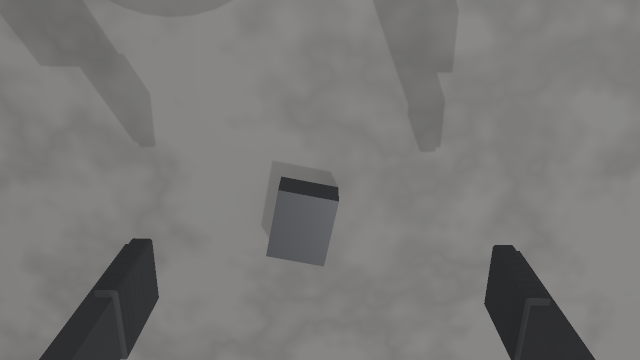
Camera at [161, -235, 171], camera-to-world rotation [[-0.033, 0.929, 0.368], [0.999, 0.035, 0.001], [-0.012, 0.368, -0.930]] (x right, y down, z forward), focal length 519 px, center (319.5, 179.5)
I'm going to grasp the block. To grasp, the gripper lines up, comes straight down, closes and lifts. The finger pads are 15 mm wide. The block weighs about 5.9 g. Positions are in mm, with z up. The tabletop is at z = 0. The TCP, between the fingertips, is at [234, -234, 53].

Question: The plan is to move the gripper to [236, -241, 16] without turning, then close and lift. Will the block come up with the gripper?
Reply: No

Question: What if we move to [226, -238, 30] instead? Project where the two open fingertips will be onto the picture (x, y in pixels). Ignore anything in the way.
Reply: [162, 203] and [454, 209]

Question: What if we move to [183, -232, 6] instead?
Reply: [195, 49] and [475, 53]

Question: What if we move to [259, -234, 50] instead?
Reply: [166, 339] and [471, 345]

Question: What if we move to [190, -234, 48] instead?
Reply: [147, 101] and [509, 107]

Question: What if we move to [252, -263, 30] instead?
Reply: [90, 277] and [365, 282]

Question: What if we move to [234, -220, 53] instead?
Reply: [209, 270] and [541, 276]

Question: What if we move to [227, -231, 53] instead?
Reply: [162, 246] and [500, 252]
